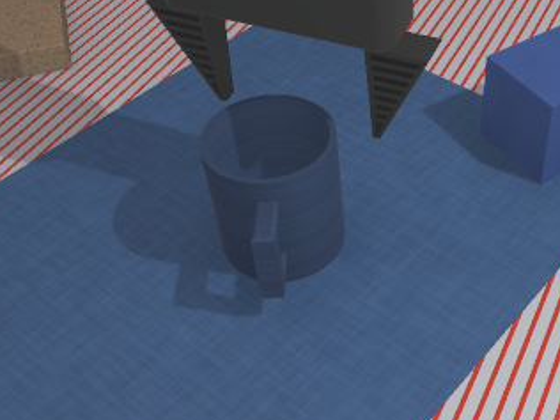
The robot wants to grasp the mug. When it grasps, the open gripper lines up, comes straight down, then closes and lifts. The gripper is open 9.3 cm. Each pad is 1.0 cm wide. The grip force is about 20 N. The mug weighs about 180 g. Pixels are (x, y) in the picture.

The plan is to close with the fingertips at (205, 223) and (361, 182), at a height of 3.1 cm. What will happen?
It's held firmly, and lifts cleanly.
